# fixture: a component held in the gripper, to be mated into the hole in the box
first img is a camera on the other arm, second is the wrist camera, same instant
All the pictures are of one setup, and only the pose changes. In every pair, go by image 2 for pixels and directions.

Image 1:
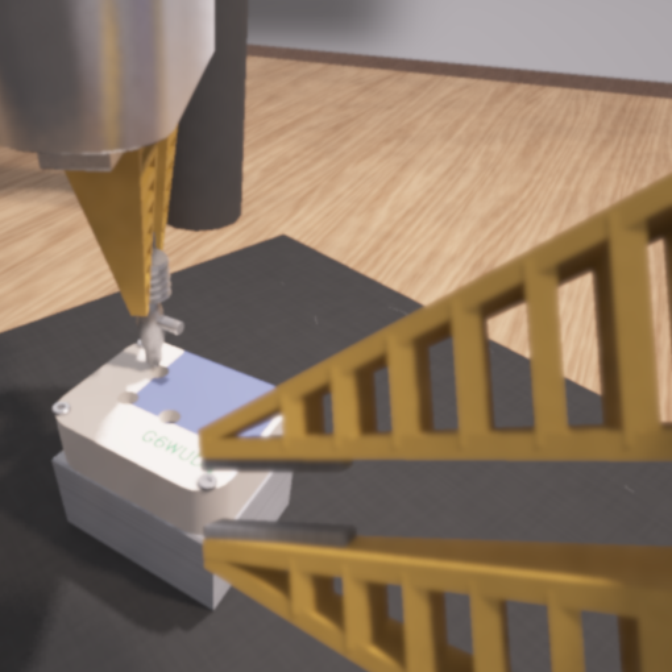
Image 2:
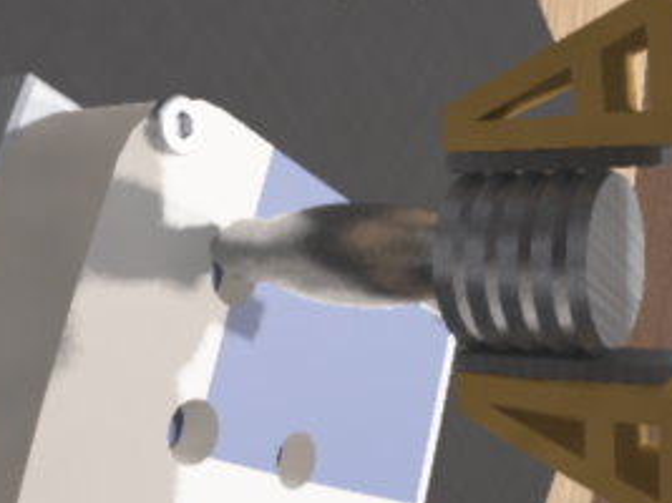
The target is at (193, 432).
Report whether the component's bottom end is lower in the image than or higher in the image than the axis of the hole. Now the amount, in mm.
Higher, 22.1 mm
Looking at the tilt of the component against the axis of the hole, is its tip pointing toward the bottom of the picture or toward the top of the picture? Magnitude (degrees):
0°
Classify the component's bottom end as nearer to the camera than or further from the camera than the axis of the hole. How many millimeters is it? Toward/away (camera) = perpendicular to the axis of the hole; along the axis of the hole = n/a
Further, 0.1 mm
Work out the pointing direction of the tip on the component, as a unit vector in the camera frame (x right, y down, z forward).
[-0.87, 0.06, 0.50]

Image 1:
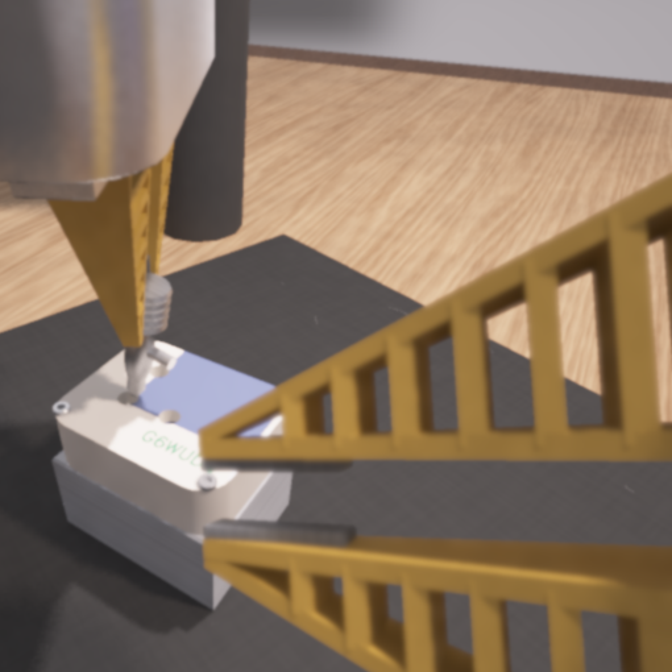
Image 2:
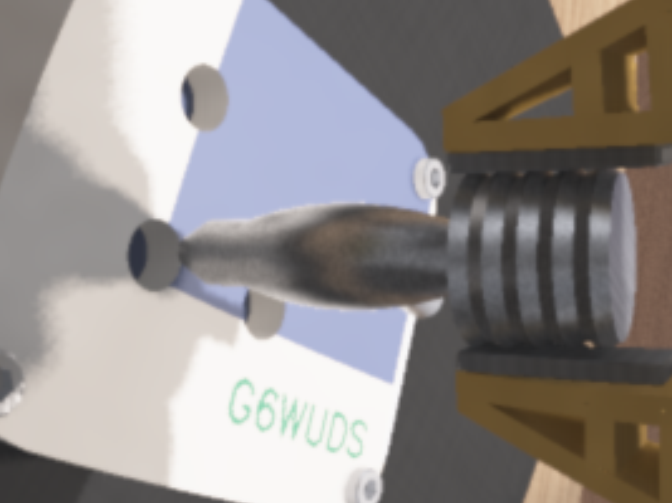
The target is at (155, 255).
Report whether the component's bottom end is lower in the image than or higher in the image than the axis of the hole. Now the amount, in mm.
Higher, 0.6 mm
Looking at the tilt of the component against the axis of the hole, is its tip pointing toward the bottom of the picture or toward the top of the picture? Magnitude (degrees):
Down, 1°
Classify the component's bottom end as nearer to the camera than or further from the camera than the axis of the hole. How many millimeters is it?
Further, 2.9 mm
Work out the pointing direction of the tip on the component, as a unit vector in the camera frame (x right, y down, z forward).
[-0.94, 0.05, 0.34]
